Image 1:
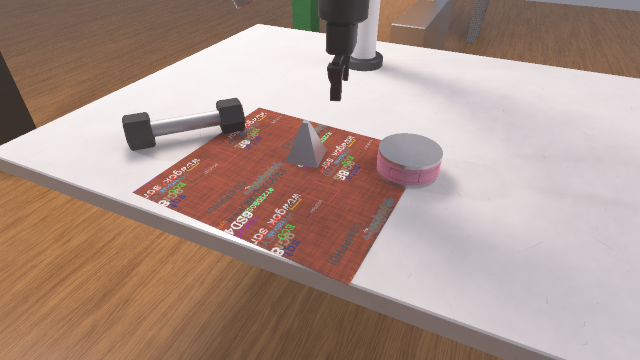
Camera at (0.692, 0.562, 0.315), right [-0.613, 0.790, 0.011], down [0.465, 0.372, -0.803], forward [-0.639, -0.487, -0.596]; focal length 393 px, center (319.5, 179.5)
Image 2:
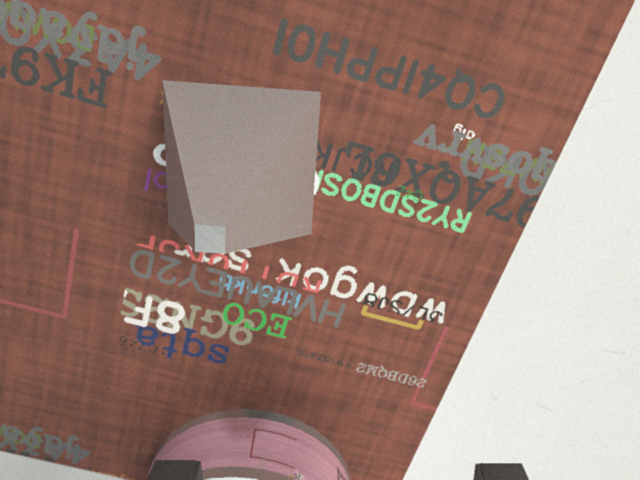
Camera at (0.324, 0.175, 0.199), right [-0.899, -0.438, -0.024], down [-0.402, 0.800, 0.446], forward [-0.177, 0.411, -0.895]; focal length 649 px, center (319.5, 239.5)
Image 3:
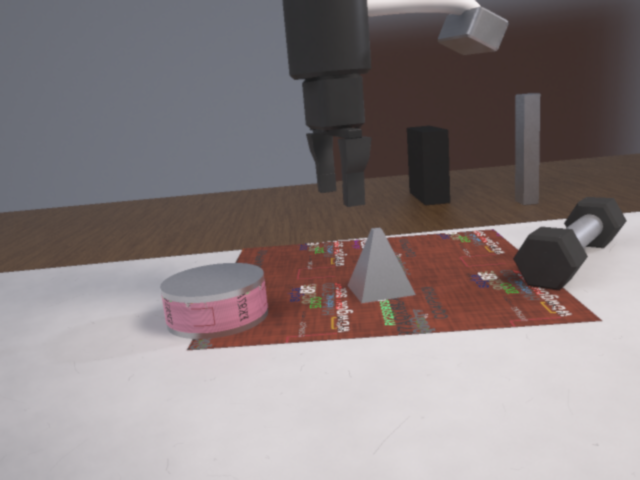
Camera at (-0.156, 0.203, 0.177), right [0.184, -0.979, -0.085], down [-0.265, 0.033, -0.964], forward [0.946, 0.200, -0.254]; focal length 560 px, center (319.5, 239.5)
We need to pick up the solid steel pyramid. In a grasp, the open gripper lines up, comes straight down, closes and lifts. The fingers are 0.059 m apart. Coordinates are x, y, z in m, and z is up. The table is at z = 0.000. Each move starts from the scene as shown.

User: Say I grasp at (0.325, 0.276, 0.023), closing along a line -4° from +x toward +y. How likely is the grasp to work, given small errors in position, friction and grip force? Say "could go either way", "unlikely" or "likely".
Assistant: unlikely

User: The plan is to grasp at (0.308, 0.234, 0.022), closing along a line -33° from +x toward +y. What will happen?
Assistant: It slips out as the fingers close.
